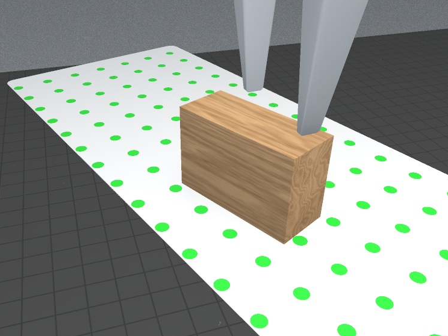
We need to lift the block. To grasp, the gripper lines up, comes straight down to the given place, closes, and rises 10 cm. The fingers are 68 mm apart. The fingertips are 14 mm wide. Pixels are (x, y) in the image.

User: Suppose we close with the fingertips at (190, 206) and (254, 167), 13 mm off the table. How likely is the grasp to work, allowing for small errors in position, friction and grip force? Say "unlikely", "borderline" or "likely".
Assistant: borderline
